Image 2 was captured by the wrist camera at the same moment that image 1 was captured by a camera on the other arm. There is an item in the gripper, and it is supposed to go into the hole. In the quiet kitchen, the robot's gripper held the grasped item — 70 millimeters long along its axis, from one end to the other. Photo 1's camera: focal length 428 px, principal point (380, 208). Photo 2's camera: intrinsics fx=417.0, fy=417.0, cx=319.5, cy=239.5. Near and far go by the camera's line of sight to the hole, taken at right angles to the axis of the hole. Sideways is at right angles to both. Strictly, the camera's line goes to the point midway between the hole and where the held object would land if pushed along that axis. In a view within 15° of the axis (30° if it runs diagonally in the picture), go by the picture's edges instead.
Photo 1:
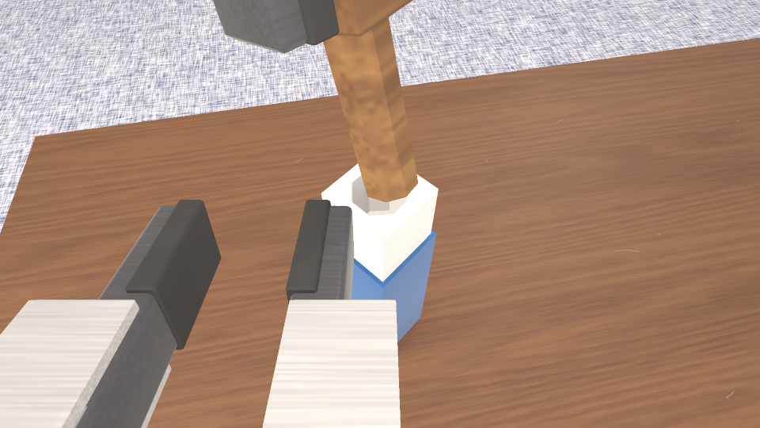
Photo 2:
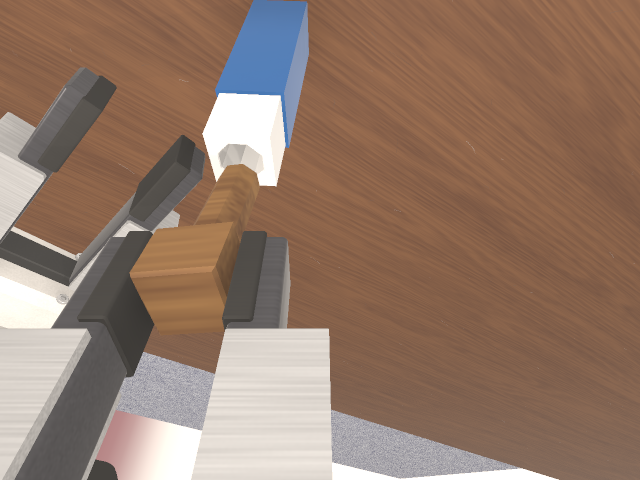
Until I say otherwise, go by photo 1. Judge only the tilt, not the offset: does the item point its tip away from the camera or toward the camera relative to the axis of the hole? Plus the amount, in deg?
toward, 14 deg
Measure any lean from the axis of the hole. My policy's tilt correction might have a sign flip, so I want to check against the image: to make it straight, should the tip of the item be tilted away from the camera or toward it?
The tip should be tilted away from the camera.
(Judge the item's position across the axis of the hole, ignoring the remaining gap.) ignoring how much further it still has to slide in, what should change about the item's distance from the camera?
make it farther
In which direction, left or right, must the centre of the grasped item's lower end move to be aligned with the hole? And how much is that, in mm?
left, 3.5 mm
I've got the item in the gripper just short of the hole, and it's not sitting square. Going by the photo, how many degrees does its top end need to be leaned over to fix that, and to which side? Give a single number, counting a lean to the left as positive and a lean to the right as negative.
-11°
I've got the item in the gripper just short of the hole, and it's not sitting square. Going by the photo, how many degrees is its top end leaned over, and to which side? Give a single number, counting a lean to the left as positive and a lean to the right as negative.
11°
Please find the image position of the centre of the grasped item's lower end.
(391, 185)
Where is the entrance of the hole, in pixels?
(379, 190)
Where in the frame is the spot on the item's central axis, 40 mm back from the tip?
(360, 52)
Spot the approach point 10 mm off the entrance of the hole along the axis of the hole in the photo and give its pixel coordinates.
(379, 169)
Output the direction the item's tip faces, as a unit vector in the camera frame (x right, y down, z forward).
[0.20, 0.73, 0.65]
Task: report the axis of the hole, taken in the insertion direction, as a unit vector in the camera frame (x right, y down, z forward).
[0.01, 0.57, 0.82]
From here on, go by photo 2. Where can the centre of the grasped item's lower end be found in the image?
(240, 181)
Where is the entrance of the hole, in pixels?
(241, 162)
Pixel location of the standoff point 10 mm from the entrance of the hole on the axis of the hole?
(235, 179)
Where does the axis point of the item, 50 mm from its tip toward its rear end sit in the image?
(205, 258)
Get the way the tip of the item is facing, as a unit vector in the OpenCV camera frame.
[0.05, -0.58, 0.82]
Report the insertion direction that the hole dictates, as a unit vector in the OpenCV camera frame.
[0.09, -0.79, 0.60]
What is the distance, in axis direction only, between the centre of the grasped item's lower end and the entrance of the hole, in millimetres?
6.0 mm
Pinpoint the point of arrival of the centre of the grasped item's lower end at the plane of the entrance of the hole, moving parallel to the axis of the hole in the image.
(243, 170)
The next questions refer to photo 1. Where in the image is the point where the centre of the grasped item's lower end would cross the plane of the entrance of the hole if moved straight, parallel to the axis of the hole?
(391, 198)
